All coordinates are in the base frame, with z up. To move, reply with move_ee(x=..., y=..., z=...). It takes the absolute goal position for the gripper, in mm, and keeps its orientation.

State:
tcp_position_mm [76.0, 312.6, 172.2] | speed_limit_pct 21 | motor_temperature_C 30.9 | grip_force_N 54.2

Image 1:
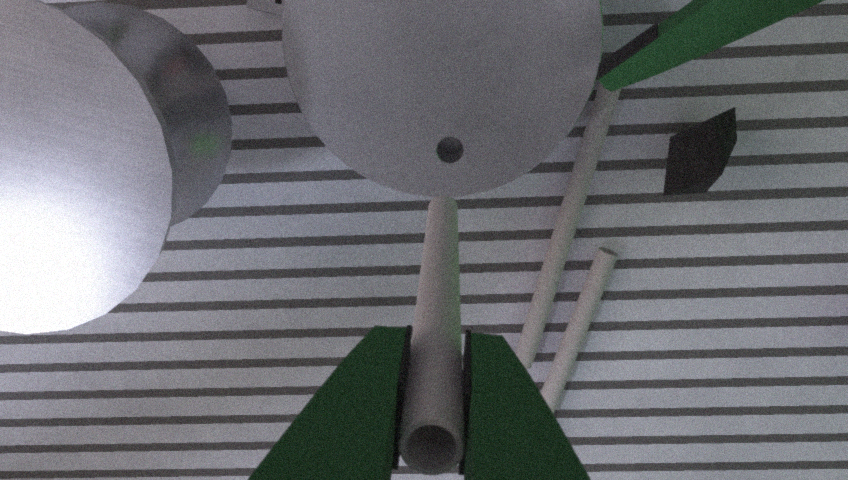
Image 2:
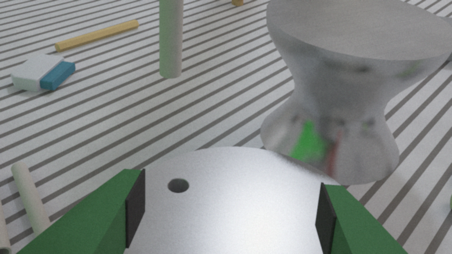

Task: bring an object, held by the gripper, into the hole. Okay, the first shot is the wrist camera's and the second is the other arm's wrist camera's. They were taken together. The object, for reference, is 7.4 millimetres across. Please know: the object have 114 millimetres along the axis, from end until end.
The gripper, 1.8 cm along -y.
move_ee(x=76.0, y=294.6, z=172.2)
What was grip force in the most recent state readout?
54.2 N
